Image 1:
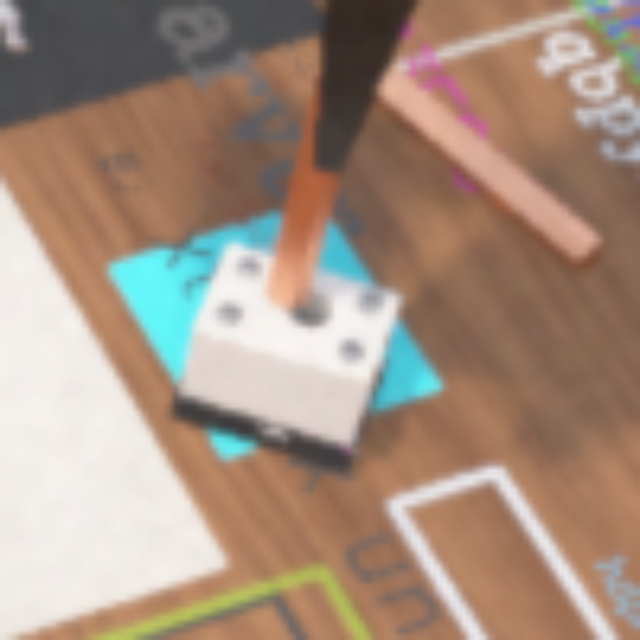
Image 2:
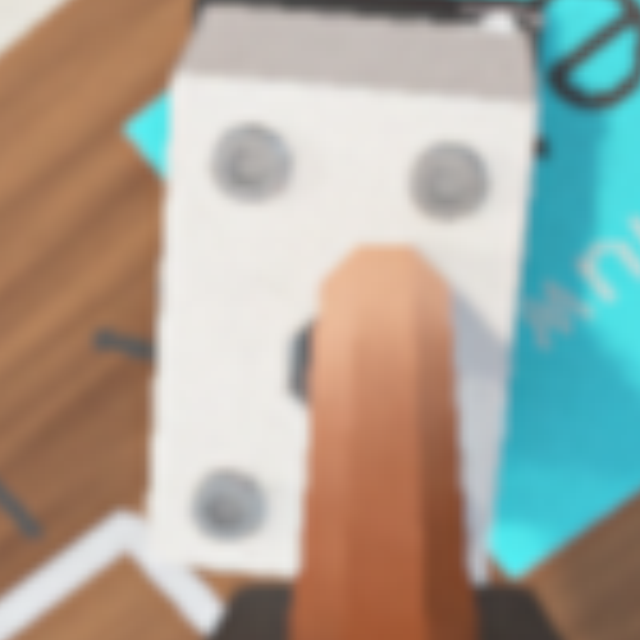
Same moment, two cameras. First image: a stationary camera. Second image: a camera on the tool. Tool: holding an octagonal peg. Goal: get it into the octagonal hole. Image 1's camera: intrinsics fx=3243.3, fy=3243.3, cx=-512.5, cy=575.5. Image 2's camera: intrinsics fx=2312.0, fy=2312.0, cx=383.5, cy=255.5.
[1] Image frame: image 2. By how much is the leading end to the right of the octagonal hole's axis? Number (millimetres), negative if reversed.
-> 1.5
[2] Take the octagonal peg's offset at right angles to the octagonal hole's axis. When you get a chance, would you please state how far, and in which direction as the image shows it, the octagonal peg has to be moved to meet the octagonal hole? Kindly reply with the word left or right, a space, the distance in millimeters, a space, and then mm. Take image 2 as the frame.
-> left 1.5 mm
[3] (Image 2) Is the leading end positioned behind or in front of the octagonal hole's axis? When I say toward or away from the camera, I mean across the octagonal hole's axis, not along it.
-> In front
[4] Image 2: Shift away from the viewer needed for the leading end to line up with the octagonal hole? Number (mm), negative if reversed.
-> 5.4
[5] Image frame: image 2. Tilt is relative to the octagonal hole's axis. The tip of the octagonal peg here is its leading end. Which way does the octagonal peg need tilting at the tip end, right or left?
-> Right
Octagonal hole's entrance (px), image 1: [309, 308]
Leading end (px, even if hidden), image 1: [286, 294]
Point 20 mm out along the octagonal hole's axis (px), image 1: [326, 244]
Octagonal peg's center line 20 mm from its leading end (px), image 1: [303, 228]
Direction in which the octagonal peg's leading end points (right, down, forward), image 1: [0.03, 0.59, 0.81]
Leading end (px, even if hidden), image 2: [383, 302]
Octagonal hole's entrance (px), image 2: [355, 372]
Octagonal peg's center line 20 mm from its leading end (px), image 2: [383, 416]
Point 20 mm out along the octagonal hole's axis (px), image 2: [340, 491]
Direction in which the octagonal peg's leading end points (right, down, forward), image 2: [0.00, -0.33, 0.95]
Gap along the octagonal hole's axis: 0.3 mm
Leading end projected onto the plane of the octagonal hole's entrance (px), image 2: [384, 301]
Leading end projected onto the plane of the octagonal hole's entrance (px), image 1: [286, 295]
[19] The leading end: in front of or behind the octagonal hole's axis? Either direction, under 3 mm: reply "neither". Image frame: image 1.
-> neither
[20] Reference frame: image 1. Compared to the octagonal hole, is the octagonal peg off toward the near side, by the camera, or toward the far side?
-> Toward the far side, 2.1 mm.
